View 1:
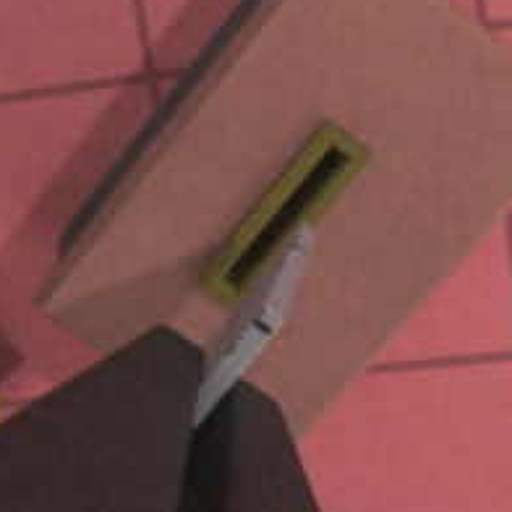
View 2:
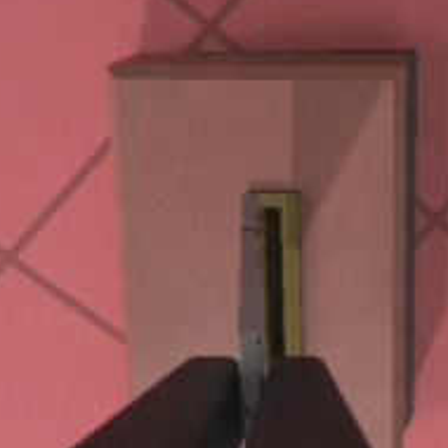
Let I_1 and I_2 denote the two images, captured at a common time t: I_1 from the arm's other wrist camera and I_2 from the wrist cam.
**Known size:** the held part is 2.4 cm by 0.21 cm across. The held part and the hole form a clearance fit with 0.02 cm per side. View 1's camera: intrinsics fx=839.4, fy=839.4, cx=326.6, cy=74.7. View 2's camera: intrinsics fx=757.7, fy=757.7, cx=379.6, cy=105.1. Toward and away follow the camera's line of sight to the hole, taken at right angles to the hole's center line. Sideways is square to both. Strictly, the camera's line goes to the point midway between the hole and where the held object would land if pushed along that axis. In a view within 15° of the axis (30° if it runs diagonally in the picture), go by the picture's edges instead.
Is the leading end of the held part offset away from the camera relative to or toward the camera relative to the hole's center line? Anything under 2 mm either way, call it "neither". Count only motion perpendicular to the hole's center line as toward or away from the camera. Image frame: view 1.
away

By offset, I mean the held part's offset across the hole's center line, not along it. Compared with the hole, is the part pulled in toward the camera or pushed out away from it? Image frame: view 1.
Pushed out

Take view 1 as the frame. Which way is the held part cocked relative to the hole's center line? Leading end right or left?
right

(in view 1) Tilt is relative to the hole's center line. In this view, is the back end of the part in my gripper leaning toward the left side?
Yes

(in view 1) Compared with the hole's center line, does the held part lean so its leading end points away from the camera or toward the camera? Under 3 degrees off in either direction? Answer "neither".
away
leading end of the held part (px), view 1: [249, 301]
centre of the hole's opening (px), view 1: [281, 221]
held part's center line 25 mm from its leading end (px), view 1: [204, 385]
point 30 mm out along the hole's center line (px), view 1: [267, 342]
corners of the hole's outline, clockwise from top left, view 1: [330, 147], [346, 158], [234, 292], [219, 281]
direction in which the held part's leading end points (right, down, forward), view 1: [0.07, -0.04, 1.00]
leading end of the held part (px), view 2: [254, 275]
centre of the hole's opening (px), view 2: [274, 287]
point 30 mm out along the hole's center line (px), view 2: [232, 402]
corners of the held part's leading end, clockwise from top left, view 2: [242, 193], [258, 192], [265, 352], [249, 353]
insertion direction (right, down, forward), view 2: [0.02, -0.19, 0.98]
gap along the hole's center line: 11.1 mm
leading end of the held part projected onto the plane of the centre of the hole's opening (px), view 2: [267, 244]
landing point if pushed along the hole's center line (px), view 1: [256, 261]

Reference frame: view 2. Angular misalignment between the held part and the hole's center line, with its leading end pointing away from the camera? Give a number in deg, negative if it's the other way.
-1

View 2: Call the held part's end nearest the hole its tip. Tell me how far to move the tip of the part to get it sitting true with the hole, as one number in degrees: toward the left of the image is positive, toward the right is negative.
-12°
